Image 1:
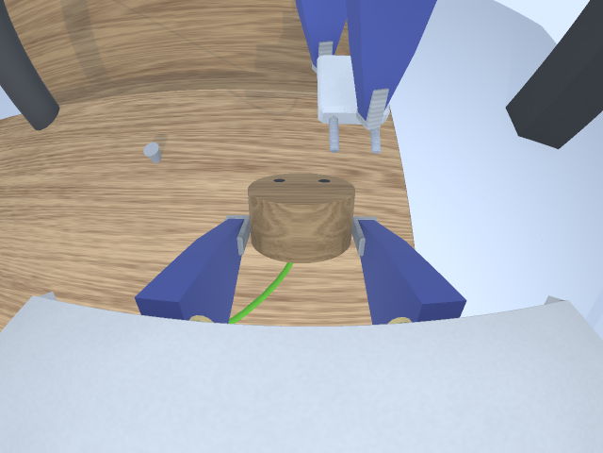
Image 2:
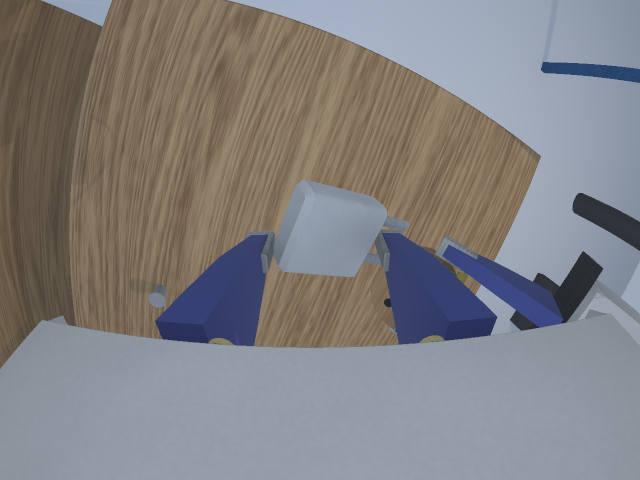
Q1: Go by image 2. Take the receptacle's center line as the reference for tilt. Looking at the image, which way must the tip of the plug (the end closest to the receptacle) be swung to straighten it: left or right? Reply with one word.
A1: left
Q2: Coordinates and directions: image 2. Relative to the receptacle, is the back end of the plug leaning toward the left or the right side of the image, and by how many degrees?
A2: Toward the left side, 30 degrees
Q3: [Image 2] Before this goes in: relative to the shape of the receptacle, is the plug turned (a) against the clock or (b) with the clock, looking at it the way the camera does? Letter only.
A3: b
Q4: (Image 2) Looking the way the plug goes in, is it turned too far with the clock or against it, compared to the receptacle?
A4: With it
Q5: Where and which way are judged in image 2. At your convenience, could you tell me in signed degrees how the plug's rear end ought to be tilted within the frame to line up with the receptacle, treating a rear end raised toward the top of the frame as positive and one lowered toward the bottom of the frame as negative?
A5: -13°
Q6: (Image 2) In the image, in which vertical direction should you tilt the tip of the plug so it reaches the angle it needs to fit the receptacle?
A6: Up
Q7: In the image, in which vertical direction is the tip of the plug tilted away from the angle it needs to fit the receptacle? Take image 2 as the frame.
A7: Down
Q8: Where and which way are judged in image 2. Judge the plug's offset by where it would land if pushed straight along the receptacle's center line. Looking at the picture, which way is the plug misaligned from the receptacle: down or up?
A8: Up
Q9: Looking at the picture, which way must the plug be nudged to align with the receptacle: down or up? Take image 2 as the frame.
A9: Down
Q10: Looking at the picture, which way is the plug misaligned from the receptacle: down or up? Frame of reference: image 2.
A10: Up
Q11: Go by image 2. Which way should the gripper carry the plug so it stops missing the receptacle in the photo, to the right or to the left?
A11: It should carry it to the left.
